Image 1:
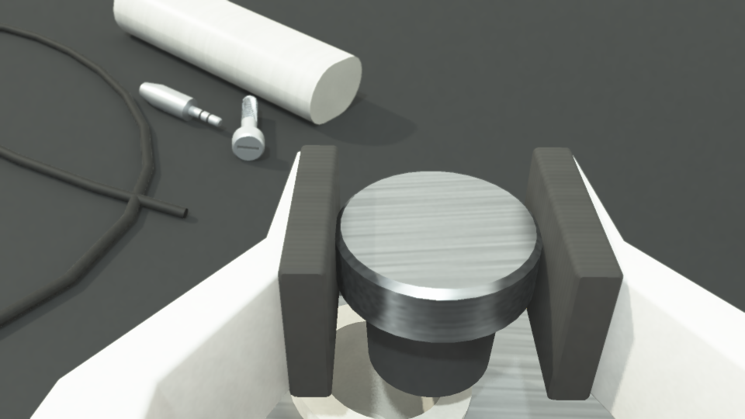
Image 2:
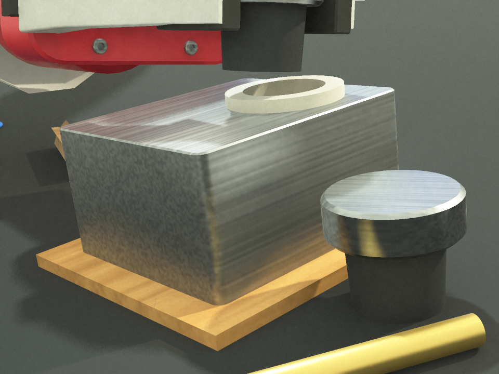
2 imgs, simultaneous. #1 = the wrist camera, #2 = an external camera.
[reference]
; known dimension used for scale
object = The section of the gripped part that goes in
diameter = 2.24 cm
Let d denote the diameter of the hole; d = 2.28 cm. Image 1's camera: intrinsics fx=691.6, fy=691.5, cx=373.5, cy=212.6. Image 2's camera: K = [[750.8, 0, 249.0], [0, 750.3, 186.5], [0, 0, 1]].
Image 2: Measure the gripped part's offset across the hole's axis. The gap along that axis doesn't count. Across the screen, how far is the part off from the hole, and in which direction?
5.5 mm to the left

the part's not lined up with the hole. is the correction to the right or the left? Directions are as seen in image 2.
to the right

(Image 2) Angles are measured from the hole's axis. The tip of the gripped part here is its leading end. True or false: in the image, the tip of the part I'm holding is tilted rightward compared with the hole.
False

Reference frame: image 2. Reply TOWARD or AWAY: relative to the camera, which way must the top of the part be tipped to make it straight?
TOWARD

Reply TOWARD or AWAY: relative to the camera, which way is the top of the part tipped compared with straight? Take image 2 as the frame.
AWAY

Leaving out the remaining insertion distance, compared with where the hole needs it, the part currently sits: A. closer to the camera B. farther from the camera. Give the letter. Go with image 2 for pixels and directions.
A
